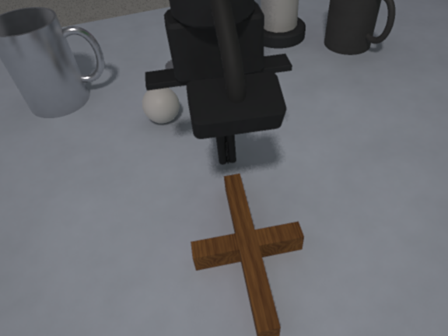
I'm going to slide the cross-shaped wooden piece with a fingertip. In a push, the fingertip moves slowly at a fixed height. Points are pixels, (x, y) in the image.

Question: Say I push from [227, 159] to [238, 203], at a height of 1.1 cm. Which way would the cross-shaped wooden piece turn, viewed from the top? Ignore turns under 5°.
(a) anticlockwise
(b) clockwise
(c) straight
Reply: c
